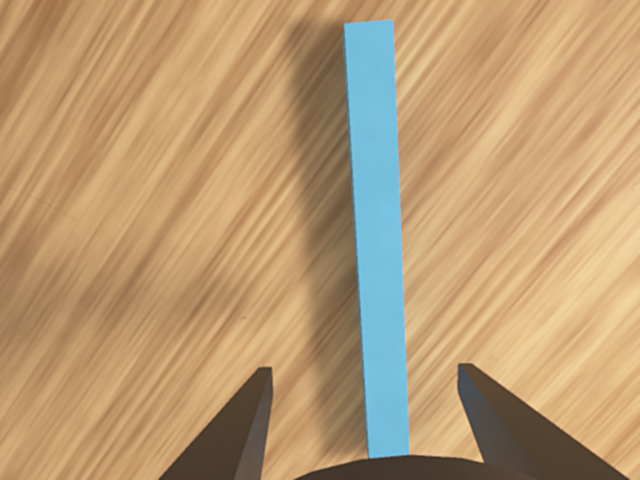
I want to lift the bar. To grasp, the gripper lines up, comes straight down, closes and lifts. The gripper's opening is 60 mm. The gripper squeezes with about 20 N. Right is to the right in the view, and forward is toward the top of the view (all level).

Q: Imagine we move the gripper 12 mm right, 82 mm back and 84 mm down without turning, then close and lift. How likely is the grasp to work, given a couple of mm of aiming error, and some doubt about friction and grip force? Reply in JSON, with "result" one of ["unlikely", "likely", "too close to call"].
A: {"result": "likely"}
